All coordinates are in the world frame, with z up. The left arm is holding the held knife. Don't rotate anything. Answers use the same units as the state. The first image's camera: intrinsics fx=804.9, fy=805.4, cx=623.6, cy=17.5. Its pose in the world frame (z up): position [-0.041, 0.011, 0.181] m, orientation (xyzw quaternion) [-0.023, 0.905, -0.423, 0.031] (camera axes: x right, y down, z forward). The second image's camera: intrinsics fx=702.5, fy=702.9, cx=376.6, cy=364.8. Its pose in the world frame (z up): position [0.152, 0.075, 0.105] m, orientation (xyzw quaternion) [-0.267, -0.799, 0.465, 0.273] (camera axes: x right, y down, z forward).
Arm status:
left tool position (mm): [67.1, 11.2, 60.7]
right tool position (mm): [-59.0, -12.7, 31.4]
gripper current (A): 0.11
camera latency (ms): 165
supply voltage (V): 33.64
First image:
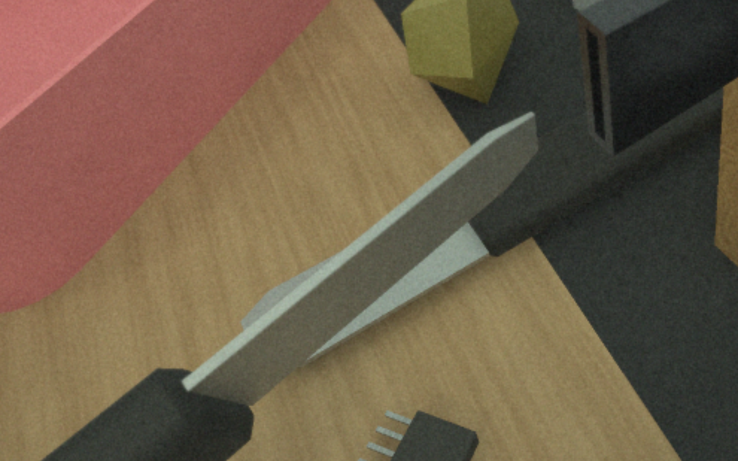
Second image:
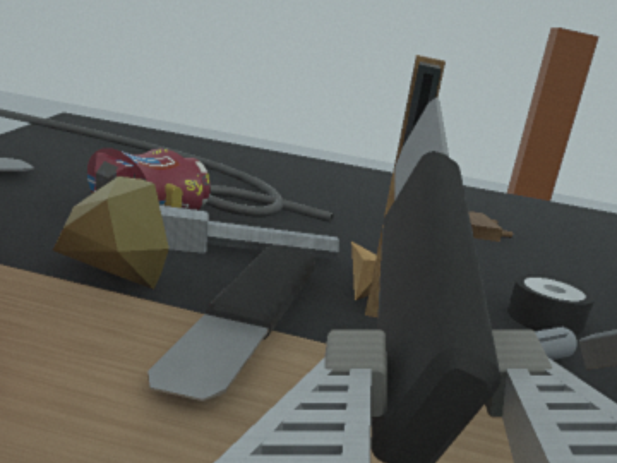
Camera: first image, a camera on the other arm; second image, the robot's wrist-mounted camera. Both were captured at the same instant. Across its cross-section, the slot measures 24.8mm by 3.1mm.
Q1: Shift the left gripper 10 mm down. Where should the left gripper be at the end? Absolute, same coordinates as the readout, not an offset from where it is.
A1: [67.1, 11.2, 50.7]

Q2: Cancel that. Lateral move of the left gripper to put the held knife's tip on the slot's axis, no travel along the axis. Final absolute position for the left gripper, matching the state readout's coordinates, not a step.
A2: [66.7, 11.6, 63.2]
